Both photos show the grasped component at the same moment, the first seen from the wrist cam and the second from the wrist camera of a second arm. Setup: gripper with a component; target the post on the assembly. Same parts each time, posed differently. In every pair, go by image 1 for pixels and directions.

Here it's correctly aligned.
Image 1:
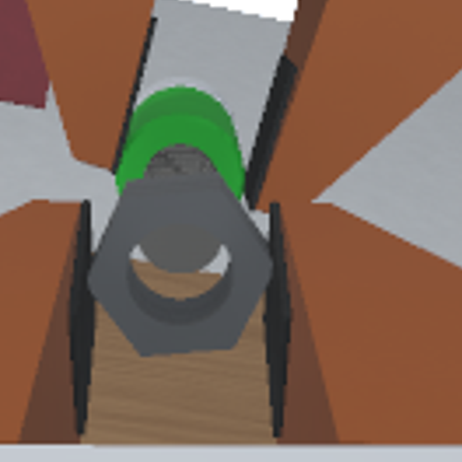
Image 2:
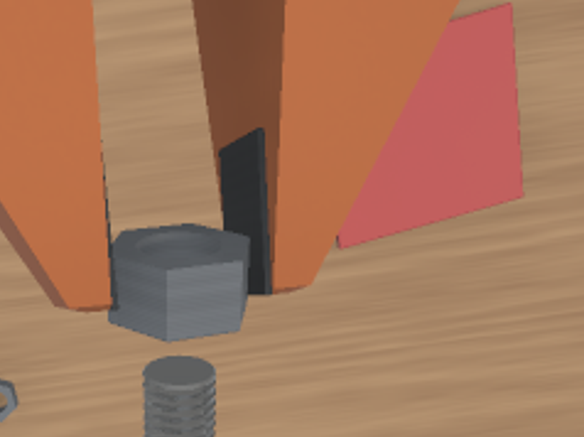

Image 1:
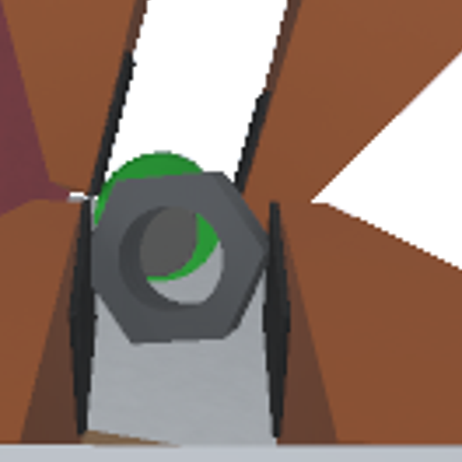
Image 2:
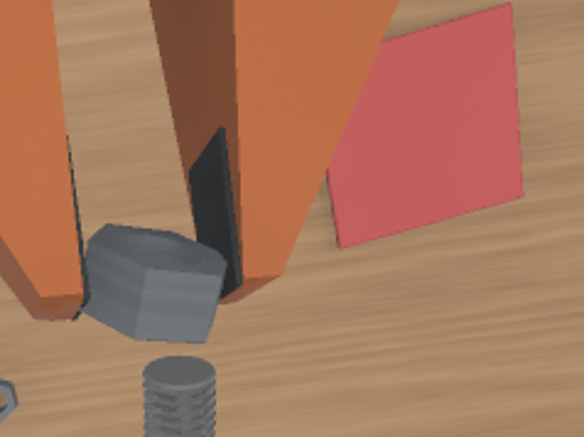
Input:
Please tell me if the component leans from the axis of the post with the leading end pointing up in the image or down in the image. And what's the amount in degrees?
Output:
Down, 1 degree

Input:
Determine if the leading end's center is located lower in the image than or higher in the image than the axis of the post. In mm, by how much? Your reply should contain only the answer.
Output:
Lower, 1.6 mm
